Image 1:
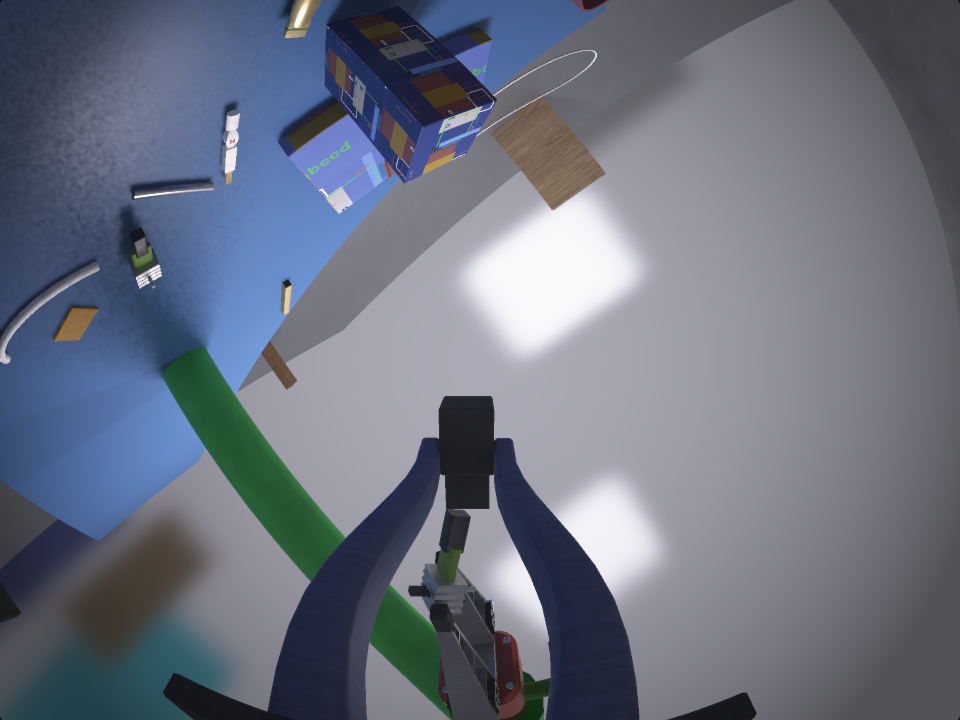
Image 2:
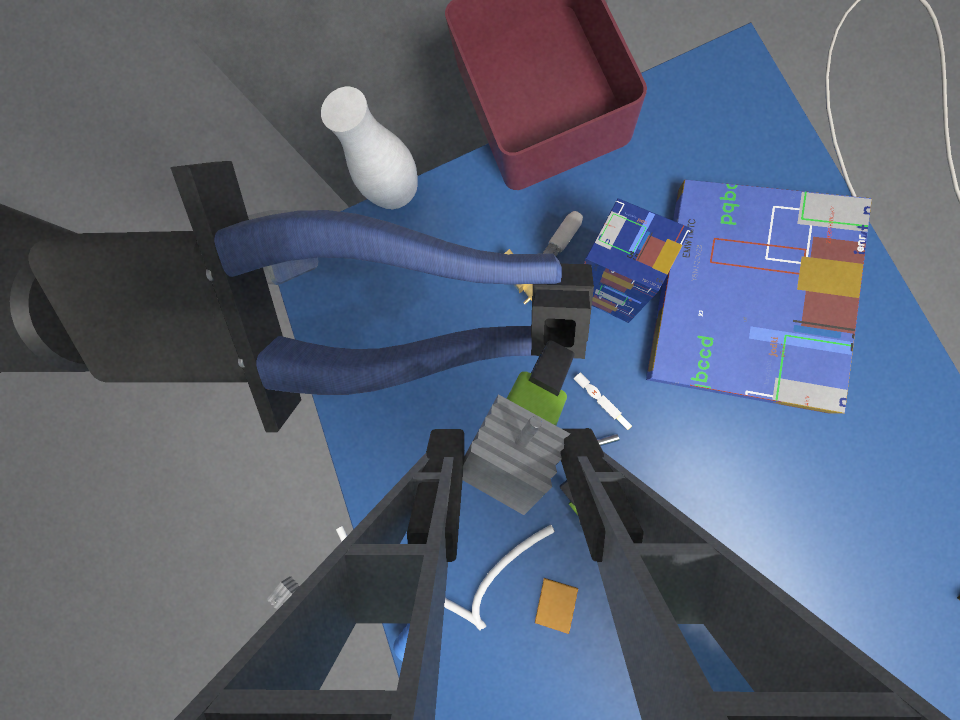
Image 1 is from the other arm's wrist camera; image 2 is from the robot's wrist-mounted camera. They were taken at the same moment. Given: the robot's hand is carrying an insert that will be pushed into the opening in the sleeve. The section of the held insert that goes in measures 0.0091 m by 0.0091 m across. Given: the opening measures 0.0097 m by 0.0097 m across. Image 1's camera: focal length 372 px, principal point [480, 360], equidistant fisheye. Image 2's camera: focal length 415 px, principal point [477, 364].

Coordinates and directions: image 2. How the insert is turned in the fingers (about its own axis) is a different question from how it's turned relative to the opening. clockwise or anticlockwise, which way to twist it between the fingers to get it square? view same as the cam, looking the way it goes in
anticlockwise
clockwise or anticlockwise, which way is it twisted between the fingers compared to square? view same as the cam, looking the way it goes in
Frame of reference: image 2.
clockwise
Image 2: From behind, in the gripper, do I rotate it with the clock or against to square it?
against
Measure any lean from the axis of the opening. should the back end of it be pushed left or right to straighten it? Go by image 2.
right
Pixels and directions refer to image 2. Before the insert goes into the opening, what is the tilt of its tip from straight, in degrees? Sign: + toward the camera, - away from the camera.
+12°
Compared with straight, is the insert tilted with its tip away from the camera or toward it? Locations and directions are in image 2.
It's tilted with its tip toward the camera.
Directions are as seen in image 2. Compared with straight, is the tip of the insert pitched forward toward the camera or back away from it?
The tip is pitched forward toward the camera.
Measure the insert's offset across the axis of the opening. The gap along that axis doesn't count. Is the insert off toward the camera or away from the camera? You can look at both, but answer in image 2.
away from the camera
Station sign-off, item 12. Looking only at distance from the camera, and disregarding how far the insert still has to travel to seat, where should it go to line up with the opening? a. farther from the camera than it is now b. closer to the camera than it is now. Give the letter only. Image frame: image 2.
b
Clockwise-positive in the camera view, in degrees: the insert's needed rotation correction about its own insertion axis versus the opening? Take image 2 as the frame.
-23°
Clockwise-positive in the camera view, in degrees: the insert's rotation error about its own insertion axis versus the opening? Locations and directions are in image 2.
23°
